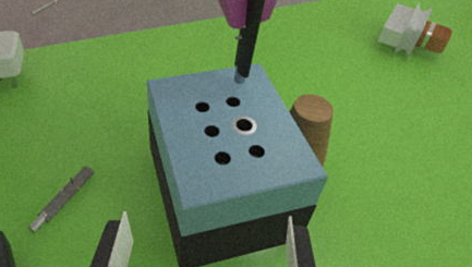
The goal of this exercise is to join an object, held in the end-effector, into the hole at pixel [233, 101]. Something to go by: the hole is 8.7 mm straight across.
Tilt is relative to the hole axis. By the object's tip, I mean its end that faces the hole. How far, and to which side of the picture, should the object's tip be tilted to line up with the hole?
1.5° to the right
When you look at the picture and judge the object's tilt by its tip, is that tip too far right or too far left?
The tip is too far left.
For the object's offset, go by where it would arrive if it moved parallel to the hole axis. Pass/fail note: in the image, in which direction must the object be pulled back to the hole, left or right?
Left
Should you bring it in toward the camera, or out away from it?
In toward the camera
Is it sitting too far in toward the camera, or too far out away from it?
Too far out away from it
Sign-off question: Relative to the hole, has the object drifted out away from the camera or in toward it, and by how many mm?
Out away from the camera, 16 mm
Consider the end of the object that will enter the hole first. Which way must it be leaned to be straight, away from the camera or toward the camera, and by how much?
Away from the camera, 2.6°
